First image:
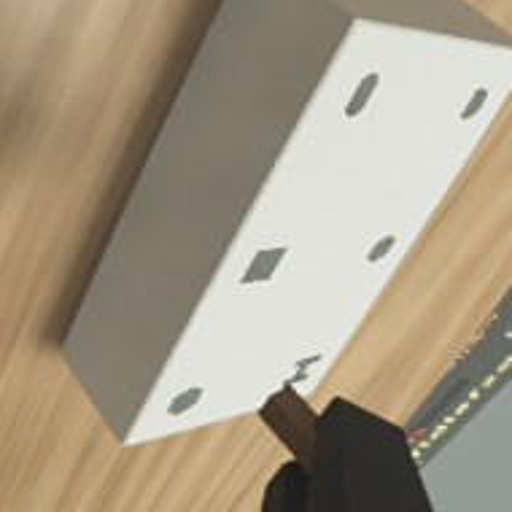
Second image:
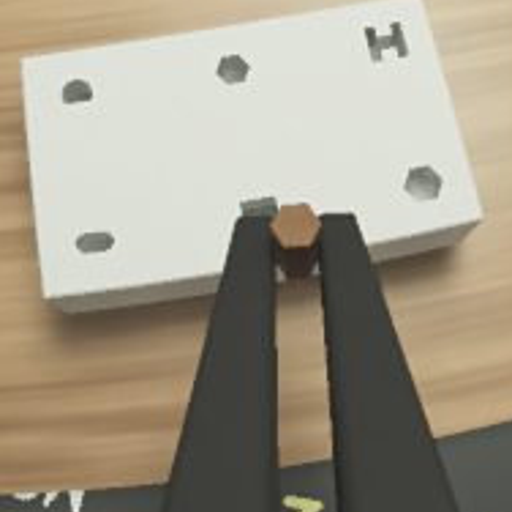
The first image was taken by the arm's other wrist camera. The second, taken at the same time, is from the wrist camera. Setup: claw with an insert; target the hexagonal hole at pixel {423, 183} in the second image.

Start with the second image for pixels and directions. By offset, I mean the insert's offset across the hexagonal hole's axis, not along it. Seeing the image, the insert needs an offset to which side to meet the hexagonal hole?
The right
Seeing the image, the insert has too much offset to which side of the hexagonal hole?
The left
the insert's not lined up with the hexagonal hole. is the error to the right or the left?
to the left
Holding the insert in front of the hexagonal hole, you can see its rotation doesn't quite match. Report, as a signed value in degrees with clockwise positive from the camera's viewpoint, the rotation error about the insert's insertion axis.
+8.9 degrees
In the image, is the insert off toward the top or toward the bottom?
Bottom
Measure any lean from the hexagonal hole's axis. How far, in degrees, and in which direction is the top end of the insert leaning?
2.1° to the left
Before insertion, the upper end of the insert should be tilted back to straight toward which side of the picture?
Right
